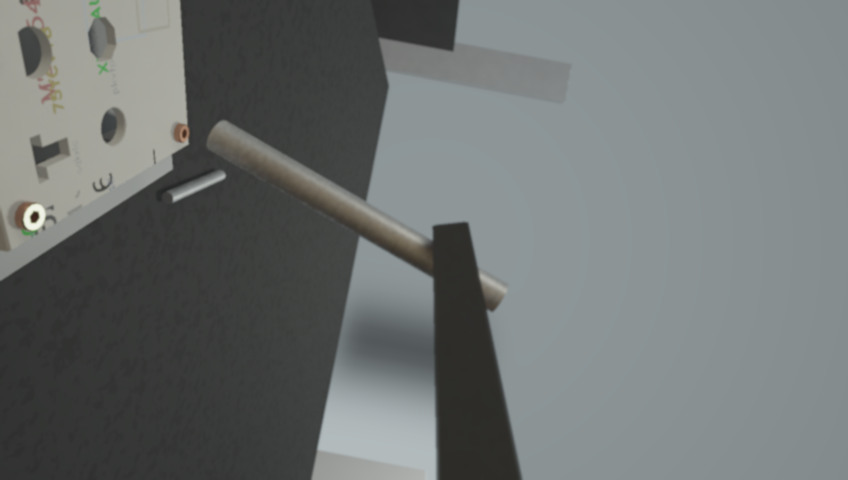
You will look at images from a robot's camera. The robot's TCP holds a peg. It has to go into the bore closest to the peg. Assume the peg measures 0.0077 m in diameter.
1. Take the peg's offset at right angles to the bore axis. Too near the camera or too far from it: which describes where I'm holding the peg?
Too near the camera.

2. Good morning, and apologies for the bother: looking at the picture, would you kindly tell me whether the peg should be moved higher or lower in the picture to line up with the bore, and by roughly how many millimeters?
Lower, by 2.6 mm

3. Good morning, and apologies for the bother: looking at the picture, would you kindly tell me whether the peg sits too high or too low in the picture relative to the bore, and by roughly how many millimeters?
Too high, by 2.6 mm

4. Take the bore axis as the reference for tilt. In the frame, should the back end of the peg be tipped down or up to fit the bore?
up

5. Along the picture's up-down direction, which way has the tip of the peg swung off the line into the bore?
Upward

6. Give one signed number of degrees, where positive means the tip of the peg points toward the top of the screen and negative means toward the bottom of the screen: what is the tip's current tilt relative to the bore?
19.4
